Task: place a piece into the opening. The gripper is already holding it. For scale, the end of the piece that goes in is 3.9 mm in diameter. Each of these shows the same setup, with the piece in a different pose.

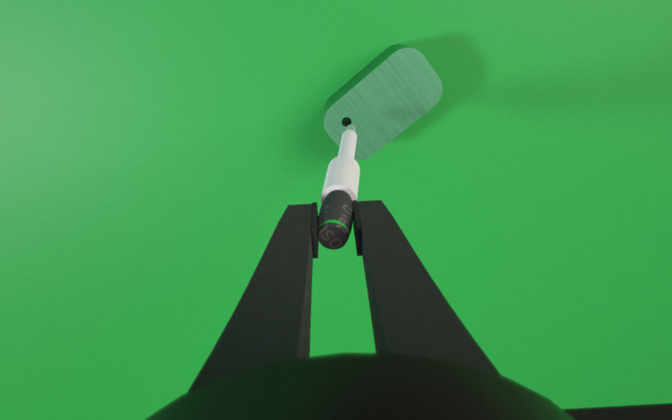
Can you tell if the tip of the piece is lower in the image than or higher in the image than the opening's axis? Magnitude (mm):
higher, 1 mm
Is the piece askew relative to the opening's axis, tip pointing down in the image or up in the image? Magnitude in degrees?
up, 9°
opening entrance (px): (346, 122)
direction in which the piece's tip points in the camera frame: [0.10, -0.55, 0.83]

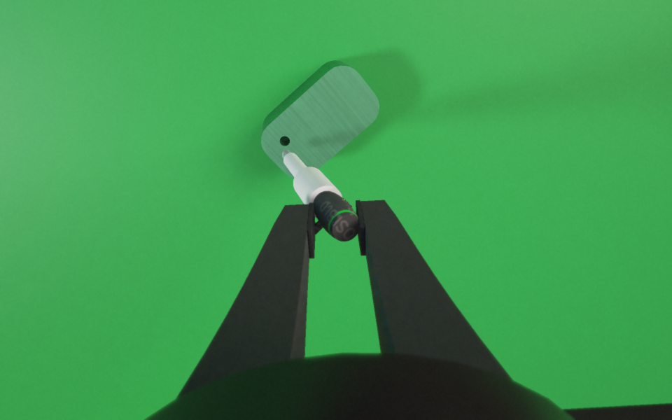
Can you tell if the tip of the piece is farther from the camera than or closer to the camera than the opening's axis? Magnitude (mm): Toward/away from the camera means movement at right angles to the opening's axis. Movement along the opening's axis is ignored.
farther, 3 mm
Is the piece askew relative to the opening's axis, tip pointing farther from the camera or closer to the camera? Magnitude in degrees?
0°
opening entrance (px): (284, 141)
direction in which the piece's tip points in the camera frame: [-0.32, -0.37, 0.87]

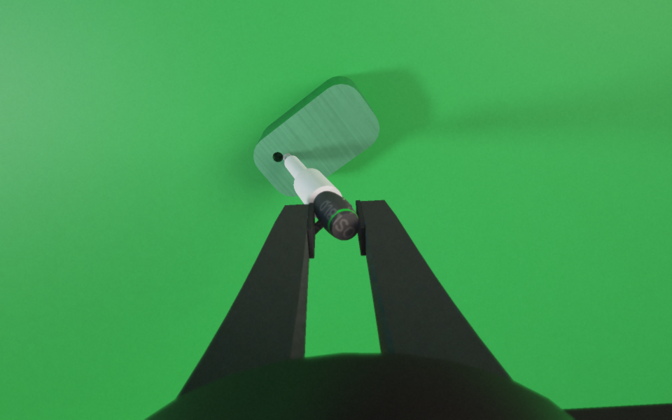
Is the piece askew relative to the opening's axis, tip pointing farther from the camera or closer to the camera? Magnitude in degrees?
farther, 8°
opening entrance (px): (277, 157)
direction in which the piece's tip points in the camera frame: [-0.32, -0.35, 0.88]

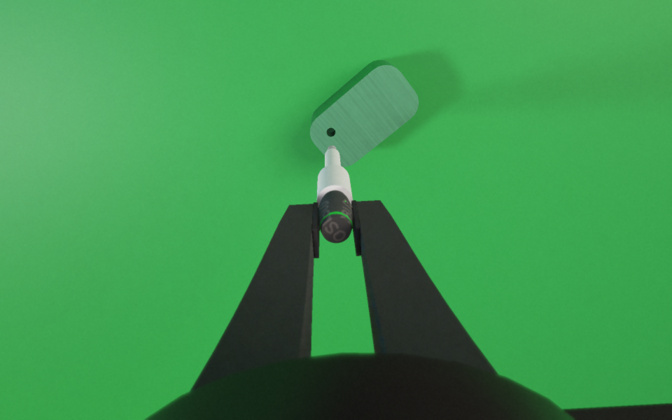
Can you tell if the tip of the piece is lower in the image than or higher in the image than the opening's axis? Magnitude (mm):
0 mm
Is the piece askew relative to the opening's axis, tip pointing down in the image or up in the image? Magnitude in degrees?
0°
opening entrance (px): (331, 132)
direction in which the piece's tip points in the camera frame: [-0.03, -0.41, 0.91]

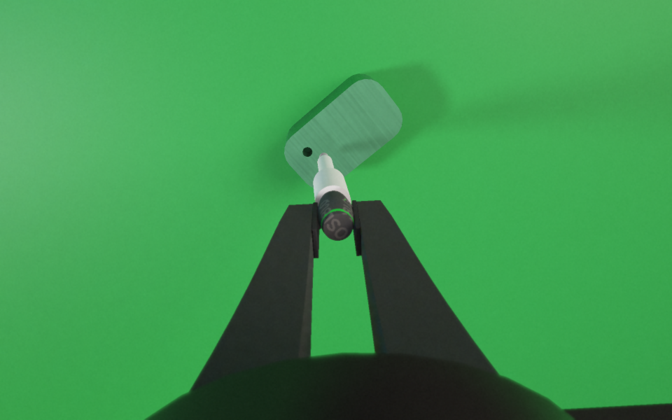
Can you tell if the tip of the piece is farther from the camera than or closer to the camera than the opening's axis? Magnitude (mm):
0 mm
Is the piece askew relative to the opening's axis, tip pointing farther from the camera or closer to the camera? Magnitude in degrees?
farther, 1°
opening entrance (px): (307, 151)
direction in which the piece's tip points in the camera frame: [-0.08, -0.36, 0.93]

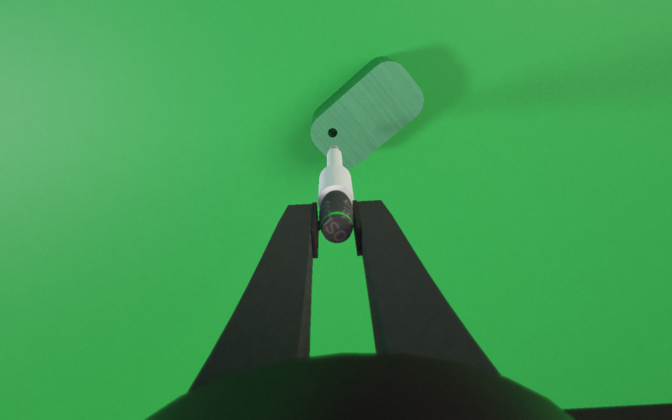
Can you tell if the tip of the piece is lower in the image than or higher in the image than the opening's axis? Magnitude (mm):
lower, 2 mm
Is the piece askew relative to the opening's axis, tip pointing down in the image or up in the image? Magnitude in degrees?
0°
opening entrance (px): (332, 132)
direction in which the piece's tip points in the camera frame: [-0.02, -0.41, 0.91]

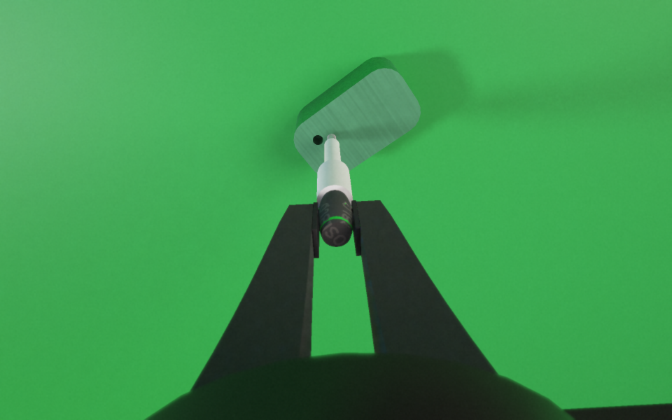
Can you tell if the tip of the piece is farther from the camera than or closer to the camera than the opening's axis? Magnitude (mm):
closer, 2 mm
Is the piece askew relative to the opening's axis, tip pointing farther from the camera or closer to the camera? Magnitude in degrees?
0°
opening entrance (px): (317, 140)
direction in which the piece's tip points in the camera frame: [-0.03, -0.49, 0.87]

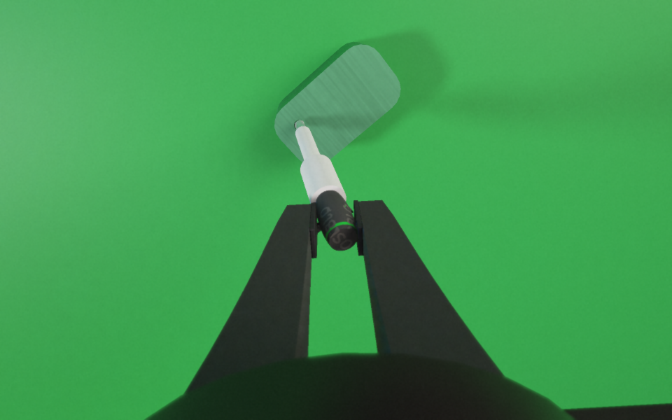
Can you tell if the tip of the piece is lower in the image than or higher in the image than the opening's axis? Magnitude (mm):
higher, 1 mm
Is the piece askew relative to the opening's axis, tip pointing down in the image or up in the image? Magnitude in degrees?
up, 12°
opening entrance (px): (299, 125)
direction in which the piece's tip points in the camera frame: [-0.23, -0.57, 0.79]
